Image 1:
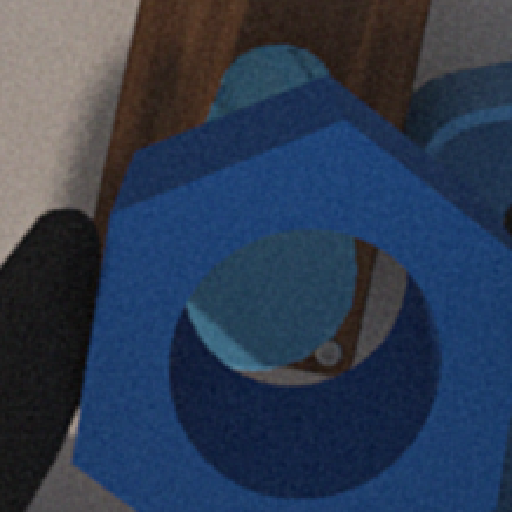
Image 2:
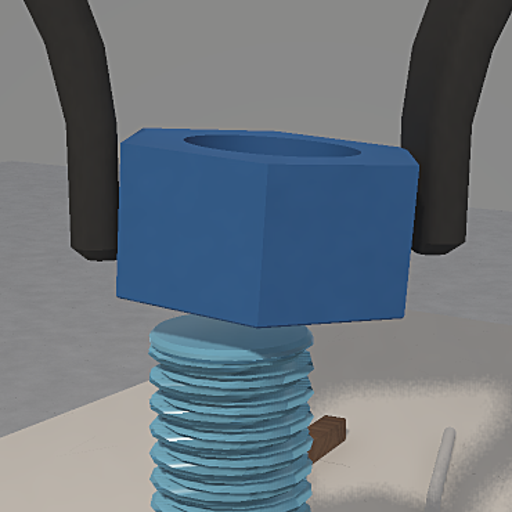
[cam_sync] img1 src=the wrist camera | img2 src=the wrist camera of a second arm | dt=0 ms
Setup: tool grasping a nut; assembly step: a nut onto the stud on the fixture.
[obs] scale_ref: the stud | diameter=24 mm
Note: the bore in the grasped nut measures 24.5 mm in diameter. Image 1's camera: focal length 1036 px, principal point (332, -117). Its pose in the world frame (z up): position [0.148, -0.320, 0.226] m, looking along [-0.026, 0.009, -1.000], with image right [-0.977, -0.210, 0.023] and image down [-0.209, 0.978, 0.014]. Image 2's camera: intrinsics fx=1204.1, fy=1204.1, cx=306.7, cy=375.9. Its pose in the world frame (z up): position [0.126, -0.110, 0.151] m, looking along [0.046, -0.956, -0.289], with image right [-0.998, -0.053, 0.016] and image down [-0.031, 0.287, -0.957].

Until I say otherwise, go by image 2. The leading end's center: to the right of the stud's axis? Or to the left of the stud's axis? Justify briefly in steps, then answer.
Leading end at (263, 290), stud at (231, 329)
Gap along the axis ≈ 5.1 mm
Pushed straight on, it lands at (262, 325)
Its miss has a component of 31.7 px to the right
Scale that way ≈ 7.04 px/mm
Offset = 31.7 / 7.04 = 4.5 mm
So: right
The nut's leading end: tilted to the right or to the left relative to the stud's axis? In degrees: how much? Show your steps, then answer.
Leading end at (263, 290)
20 mm back along its center line: (272, 148)
If it were straight, that would be at (263, 148)
The difference has a component of 8.6 px to the right
At about 7.29 px/mm, that's 8.6 / 7.29 = 1.2 mm
Its tail end leans asin(1.2 / 20) = 3° that way, so its leading end points to the left
So: 3 deg left
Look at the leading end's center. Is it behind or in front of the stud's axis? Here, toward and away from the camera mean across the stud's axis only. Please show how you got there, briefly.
Image 2: leading end at (263, 290), stud at (231, 329)
Image 1: leading end at (295, 274), stud at (254, 273)
Let g be the gap along the axis, d the offset away from image 2's camera, and s the offset to the right in image 2
s ≈ 4.5 mm
In image 2 it looks 5.5 mm out along the axis: 0.97 g + 0.25 d = 5.5
In image 1 it looks -0.4 mm out along the axis: 0.37 g - 0.93 d - 0.02 s = -0.4
Solving: g = 5.1 mm, d = 2.3 mm
So: behind
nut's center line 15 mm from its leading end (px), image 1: (303, 337)
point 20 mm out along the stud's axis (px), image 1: (243, 355)
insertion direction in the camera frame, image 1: [-0.02, -0.01, 1.00]
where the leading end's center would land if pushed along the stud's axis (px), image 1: (296, 256)
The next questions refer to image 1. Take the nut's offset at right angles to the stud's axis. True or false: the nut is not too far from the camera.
True
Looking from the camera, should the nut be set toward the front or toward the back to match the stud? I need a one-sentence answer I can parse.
It should be set toward the back.
